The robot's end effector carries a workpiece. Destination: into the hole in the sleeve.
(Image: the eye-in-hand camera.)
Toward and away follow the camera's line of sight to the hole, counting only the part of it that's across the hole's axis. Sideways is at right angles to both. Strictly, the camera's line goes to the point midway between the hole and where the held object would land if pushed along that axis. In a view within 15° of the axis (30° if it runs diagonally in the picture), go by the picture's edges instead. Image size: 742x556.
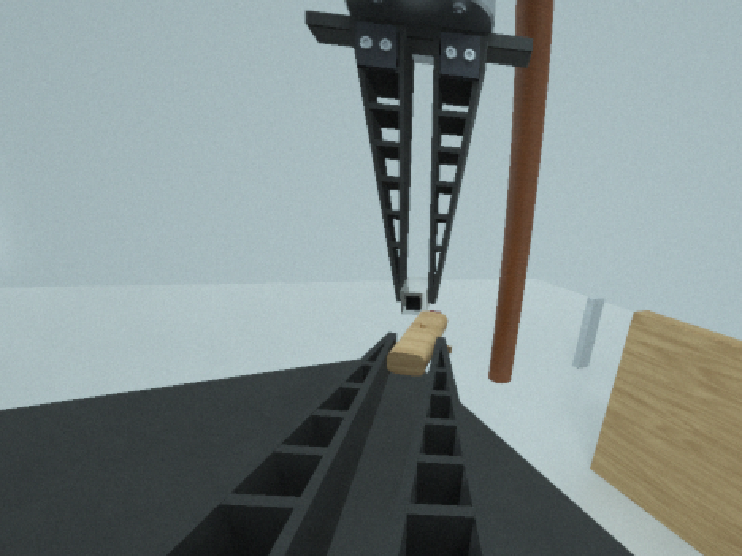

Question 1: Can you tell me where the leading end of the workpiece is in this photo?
[435, 316]

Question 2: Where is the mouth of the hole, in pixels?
[413, 303]

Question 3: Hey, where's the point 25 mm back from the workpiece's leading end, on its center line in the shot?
[424, 334]

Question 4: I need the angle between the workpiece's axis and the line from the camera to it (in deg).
22.0

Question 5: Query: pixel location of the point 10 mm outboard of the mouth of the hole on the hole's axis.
[410, 311]

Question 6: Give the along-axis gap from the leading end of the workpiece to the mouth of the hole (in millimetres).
0.6

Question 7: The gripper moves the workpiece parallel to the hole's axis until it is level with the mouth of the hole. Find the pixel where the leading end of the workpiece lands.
[435, 316]

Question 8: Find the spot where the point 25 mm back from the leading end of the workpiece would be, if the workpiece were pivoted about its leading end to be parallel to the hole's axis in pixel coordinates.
[429, 338]

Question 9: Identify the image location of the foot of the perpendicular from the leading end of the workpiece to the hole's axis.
[413, 304]

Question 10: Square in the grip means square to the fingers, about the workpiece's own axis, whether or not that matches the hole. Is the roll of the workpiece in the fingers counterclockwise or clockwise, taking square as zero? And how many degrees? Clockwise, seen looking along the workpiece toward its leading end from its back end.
Unclear from this view: somewhere between 13.0° clockwise and 20.0° counterclockwise. A closer look or another angle would help.

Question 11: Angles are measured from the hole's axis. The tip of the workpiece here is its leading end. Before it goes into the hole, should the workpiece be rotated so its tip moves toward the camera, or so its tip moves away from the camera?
It should be rotated so its tip moves toward the camera.

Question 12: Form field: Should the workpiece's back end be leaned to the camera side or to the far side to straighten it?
The back end should be leaned 2.3° to the far side.

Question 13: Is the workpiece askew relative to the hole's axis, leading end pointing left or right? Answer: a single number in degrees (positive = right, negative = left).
6.4

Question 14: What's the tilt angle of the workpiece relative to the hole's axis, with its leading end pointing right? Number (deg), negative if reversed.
6.4

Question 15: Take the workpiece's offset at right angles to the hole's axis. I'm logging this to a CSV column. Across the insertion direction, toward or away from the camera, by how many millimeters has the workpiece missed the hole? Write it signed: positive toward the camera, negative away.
-2.4

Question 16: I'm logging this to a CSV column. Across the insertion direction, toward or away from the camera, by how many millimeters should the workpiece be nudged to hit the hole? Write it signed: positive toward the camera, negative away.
2.4

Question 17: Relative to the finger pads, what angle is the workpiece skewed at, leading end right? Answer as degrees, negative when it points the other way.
5.7

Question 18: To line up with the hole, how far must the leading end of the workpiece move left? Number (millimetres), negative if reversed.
12.1

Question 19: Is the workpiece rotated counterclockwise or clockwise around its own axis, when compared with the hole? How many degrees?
Unclear from this view: somewhere between 26.0° clockwise and 7.0° counterclockwise. I'd look again from closer, or from another side.
